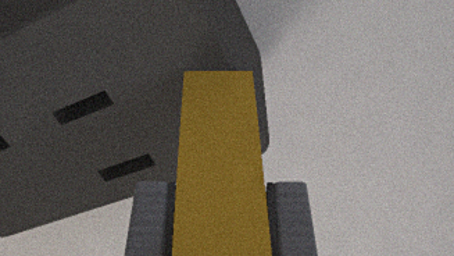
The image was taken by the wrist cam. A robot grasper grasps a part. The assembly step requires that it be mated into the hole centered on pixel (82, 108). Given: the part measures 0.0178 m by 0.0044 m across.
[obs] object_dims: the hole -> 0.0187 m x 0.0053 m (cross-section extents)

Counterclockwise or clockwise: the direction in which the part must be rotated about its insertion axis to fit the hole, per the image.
counterclockwise
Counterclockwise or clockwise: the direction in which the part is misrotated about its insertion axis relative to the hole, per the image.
clockwise
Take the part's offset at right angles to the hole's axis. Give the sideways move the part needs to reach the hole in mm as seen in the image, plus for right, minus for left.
-35 mm
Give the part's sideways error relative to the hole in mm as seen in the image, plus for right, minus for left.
+35 mm
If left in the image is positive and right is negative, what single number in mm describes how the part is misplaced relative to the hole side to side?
-35 mm
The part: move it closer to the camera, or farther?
Farther
